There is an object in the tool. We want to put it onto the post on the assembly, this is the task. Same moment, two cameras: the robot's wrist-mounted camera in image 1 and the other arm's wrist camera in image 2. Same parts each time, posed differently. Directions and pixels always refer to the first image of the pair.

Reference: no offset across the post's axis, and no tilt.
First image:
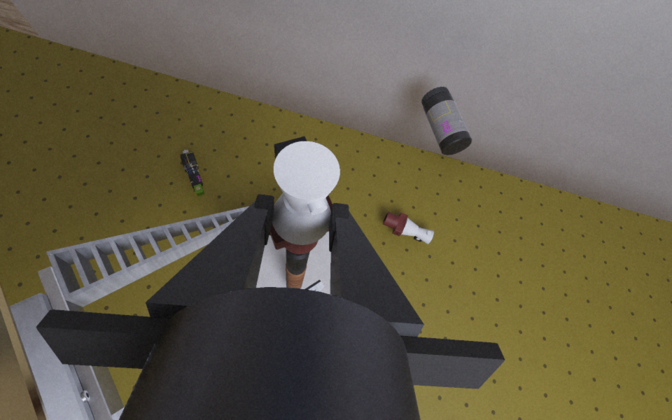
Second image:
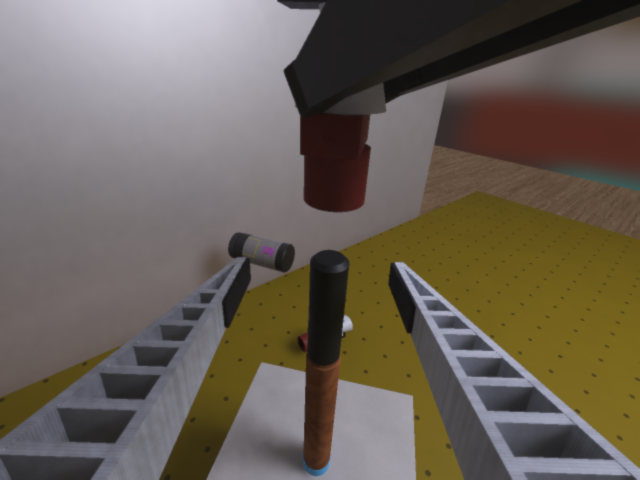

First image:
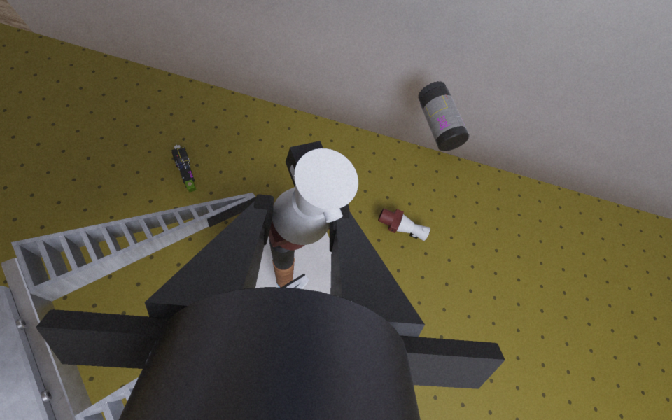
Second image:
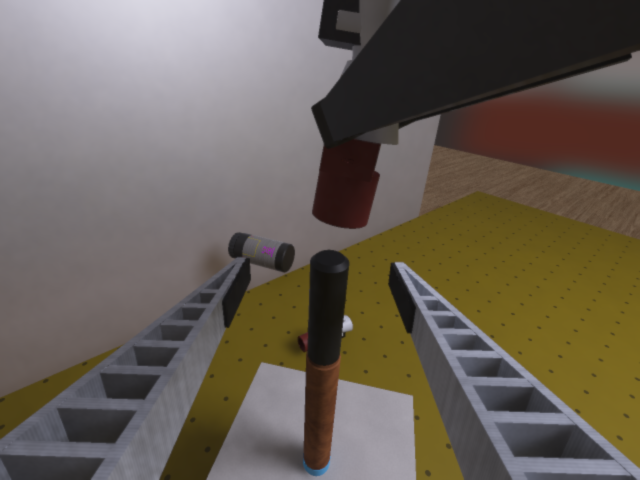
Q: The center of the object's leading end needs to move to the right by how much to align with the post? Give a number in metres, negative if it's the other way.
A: -0.0055

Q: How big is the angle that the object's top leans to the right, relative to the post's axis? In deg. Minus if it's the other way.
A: +9
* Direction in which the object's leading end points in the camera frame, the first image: [-0.28, 0.30, 0.91]

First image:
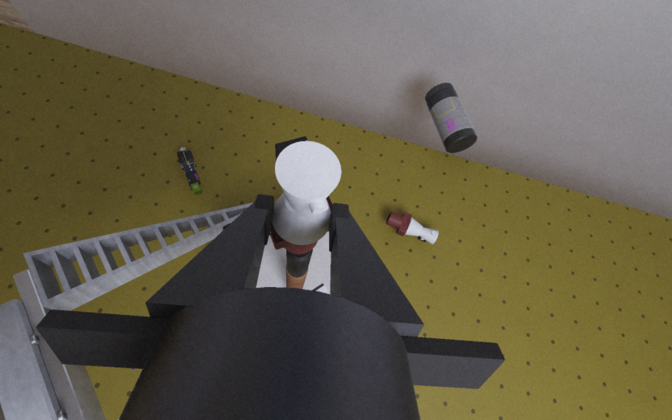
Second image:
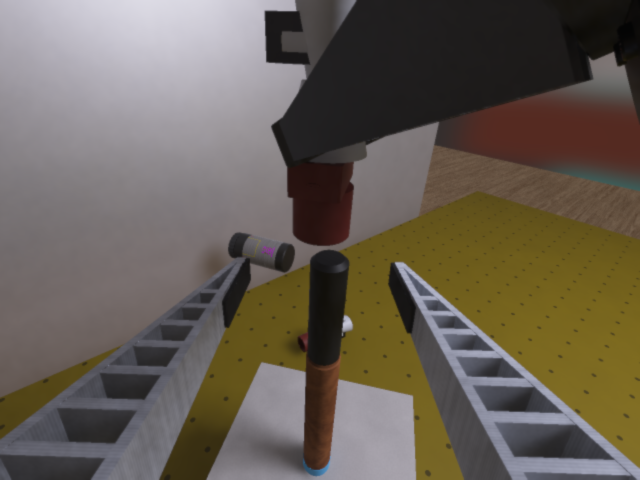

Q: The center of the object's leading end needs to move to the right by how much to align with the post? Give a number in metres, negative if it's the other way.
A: +0.0013

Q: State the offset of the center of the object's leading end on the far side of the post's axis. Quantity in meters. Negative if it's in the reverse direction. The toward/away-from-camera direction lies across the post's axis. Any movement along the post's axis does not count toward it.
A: +0.0043

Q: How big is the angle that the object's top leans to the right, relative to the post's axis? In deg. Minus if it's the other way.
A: +1
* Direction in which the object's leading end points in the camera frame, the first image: [-0.14, 0.38, 0.92]

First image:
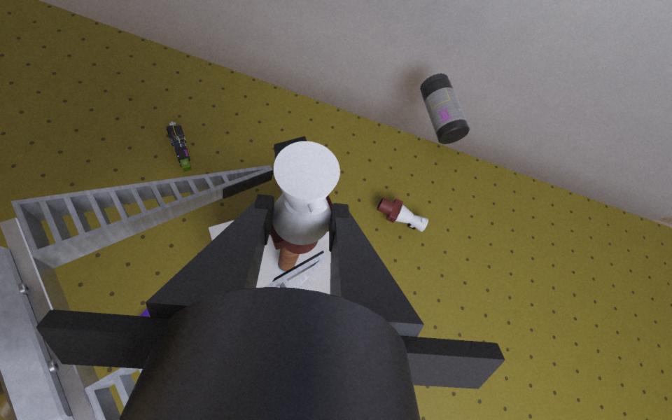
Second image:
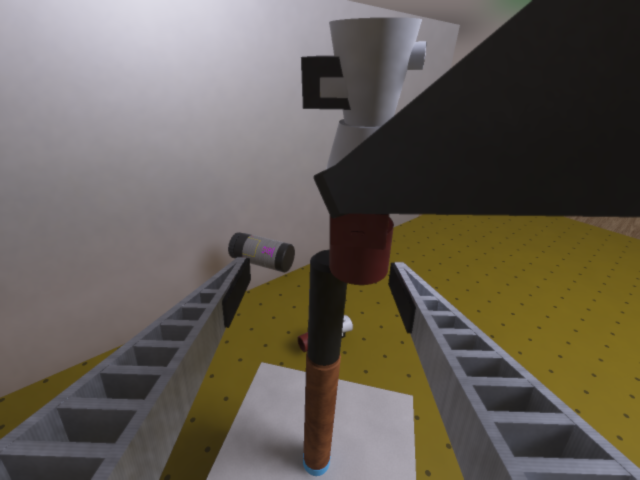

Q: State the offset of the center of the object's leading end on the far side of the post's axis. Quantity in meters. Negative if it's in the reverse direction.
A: -0.0126

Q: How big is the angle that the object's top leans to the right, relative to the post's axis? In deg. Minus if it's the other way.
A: -4
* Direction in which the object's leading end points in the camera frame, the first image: [-0.13, 0.37, 0.92]
